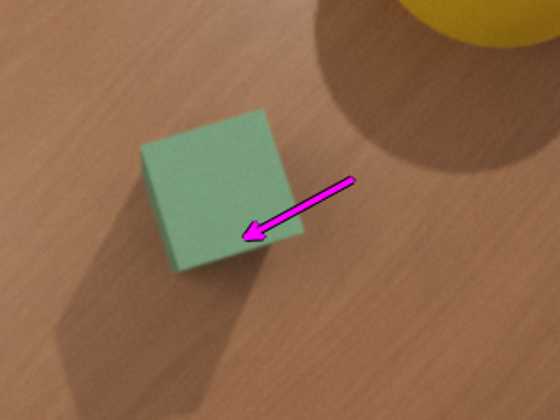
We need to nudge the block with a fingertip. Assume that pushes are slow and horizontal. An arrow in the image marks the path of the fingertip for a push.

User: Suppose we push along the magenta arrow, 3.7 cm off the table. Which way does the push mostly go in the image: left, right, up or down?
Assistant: left

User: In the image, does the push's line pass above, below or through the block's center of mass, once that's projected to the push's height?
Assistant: Below it

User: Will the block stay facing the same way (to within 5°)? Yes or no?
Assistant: No
